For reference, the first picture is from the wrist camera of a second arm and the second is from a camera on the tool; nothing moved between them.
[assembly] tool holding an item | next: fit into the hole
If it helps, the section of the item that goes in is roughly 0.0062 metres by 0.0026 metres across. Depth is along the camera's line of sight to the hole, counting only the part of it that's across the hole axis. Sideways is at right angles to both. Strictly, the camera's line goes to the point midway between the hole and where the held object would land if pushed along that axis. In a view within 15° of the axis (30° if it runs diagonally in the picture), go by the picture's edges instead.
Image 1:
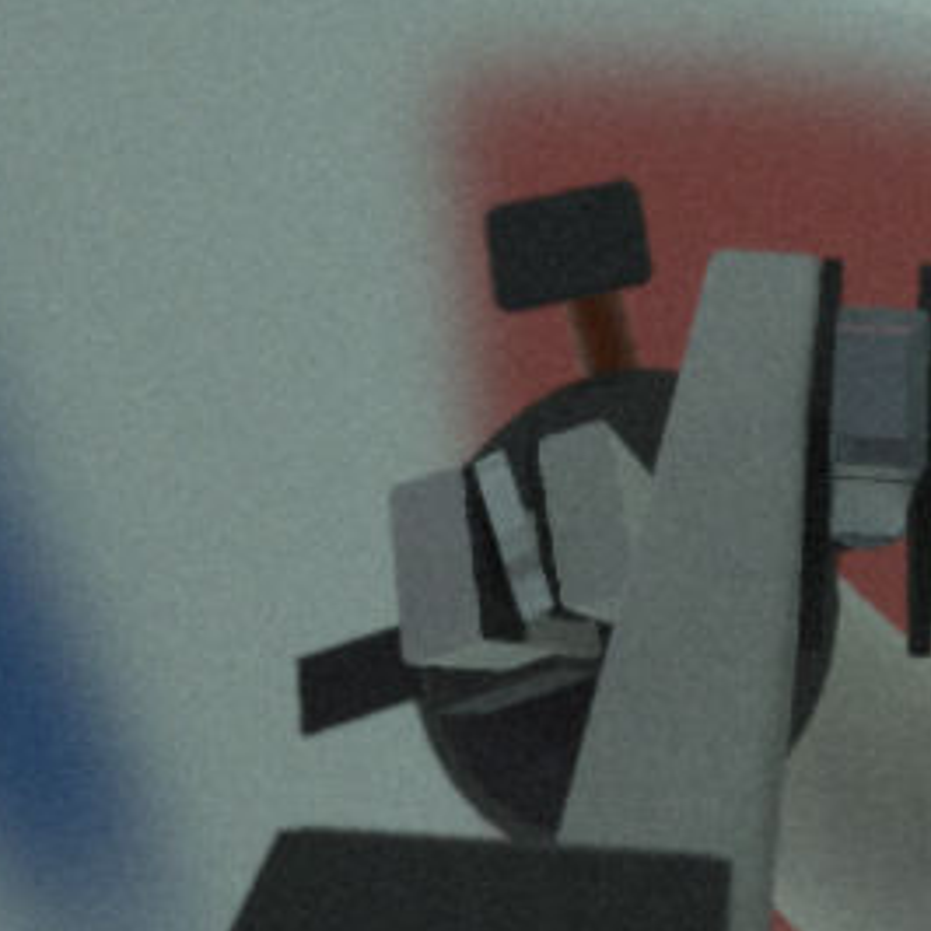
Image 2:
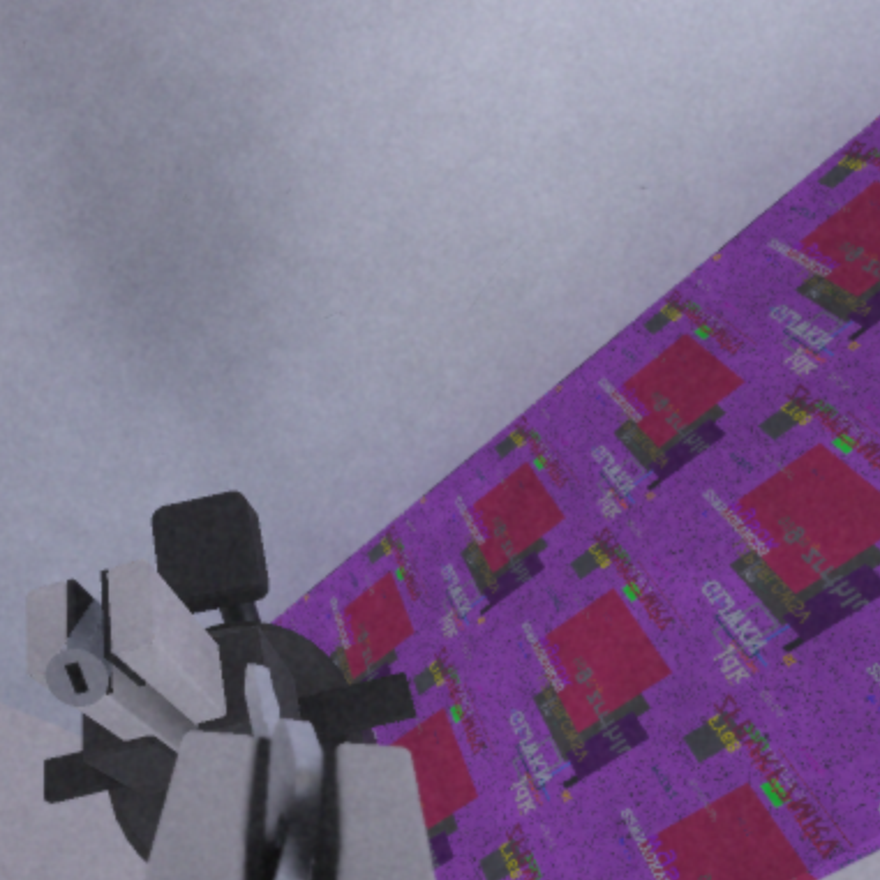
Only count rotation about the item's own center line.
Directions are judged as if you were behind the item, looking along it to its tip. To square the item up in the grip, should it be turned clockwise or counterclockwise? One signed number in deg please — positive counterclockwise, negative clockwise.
9
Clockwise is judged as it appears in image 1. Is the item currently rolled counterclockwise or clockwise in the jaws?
Counterclockwise
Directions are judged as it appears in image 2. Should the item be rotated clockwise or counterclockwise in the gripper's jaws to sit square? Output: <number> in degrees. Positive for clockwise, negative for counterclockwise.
-9
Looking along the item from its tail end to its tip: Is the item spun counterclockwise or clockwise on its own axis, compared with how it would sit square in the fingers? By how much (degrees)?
9 degrees clockwise
